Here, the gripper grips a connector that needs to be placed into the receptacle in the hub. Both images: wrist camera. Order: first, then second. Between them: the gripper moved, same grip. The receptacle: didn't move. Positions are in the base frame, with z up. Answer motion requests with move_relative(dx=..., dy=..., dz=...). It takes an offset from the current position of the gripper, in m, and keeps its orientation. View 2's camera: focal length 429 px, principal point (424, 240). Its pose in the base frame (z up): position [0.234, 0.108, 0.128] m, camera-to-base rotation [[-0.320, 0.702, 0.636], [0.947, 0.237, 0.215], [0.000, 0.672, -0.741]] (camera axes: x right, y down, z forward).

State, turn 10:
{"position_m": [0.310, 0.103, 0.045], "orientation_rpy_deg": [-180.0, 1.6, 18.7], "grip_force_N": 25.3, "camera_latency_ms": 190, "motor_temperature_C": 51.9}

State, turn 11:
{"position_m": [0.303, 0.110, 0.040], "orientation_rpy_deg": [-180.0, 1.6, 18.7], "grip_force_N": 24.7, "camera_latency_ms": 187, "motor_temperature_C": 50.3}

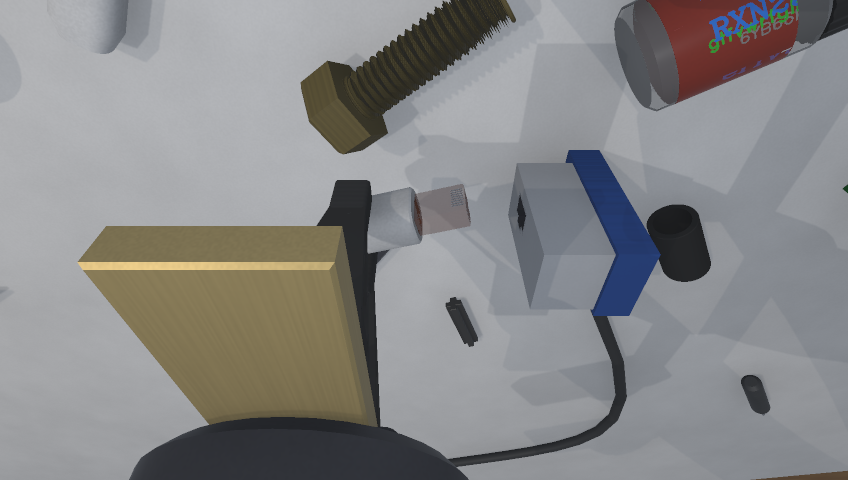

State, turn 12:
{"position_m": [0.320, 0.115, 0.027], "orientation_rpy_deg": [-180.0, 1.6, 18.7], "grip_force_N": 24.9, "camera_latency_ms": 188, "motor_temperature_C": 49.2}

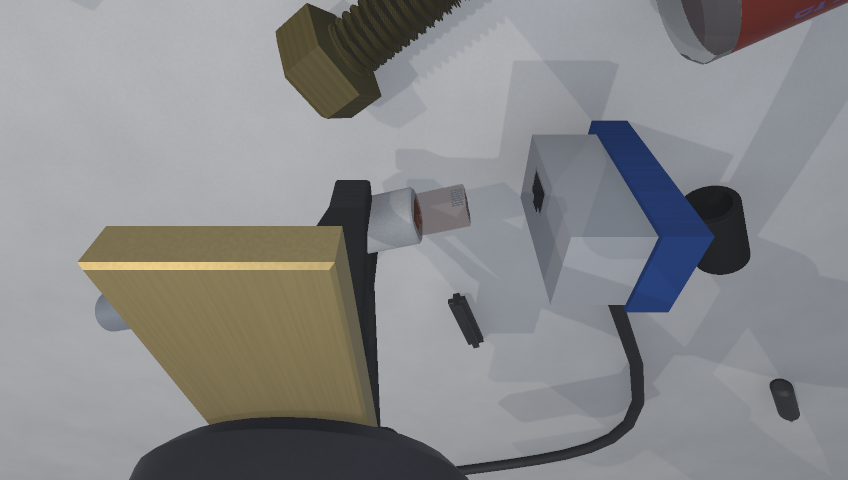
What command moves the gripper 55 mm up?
move_relative(dx=0.000, dy=0.000, dz=0.055)

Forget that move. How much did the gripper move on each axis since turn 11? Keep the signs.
[0.017, 0.005, -0.013]

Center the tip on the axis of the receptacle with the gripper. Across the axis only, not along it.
move_relative(dx=-0.001, dy=0.000, dz=-0.005)
